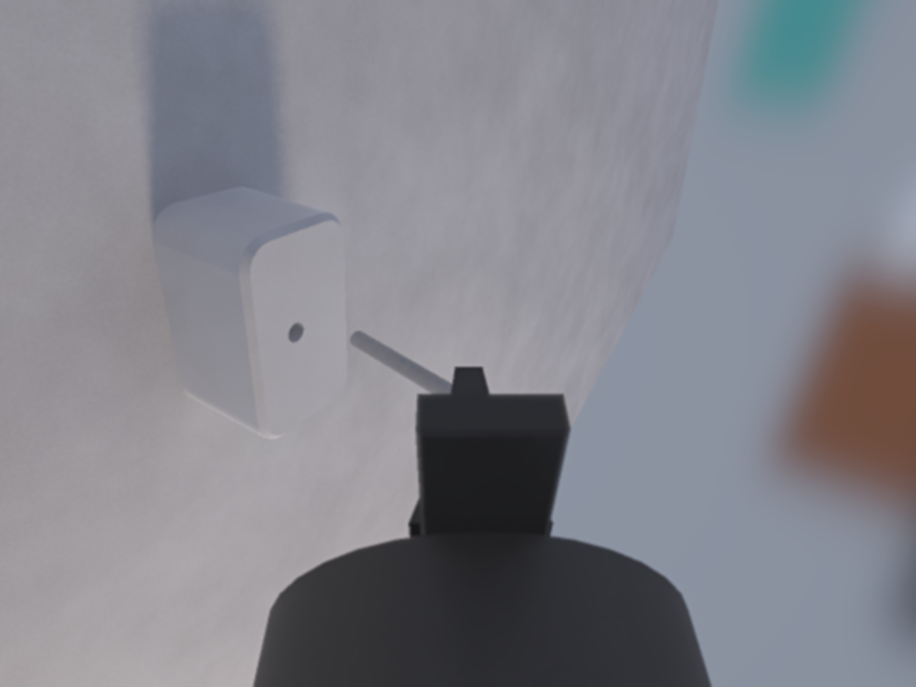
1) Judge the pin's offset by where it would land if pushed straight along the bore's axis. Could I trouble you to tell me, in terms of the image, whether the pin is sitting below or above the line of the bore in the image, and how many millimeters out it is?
Above, 5.0 mm
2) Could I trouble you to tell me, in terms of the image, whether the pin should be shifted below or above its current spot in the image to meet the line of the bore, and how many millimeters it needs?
Below, 5.0 mm
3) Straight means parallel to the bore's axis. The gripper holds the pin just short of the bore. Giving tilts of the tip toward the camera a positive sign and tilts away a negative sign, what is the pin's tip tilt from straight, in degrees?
-10°
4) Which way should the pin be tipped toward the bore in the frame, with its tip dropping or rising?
dropping
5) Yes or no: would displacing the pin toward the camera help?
No
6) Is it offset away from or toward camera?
Toward
